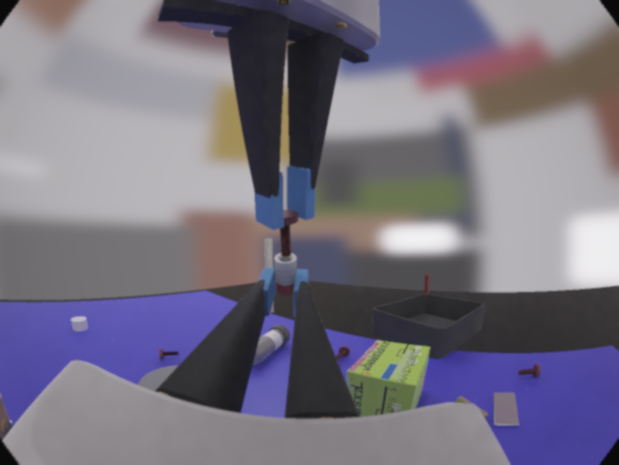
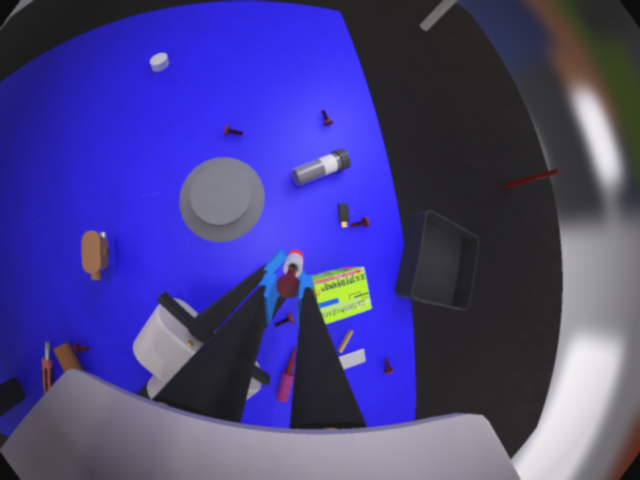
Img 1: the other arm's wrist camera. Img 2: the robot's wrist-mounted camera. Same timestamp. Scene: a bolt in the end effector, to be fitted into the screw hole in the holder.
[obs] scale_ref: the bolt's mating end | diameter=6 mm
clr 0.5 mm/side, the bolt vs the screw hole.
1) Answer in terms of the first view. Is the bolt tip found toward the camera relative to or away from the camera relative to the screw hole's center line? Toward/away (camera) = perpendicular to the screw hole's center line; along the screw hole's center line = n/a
Toward
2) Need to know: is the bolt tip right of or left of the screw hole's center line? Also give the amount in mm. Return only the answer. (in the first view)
Right, 0.5 mm
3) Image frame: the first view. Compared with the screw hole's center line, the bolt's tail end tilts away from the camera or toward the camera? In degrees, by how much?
Away, 2°
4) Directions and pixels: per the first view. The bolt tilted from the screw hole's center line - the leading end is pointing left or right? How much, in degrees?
Right, 1°
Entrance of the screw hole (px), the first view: [285, 257]
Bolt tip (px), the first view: [286, 254]
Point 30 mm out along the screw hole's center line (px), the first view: [284, 207]
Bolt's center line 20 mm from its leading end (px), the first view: [284, 220]
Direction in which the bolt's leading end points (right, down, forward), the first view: [0.00, 0.93, 0.37]
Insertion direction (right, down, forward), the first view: [-0.02, 0.91, 0.40]
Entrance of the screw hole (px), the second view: [292, 269]
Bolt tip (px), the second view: [291, 272]
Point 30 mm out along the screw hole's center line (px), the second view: [288, 289]
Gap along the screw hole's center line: 2.8 mm
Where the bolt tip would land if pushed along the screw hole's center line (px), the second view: [291, 270]
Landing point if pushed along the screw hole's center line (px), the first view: [286, 259]
